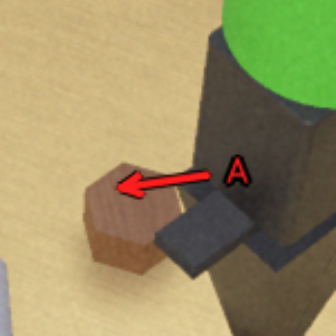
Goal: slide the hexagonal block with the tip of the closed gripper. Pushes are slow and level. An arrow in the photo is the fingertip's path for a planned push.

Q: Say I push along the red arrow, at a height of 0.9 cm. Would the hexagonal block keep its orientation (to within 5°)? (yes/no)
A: no

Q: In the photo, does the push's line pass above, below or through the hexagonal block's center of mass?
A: Above it

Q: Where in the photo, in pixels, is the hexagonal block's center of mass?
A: (132, 218)

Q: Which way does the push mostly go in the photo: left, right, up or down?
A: left

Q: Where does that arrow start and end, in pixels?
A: From (207, 175) to (121, 187)
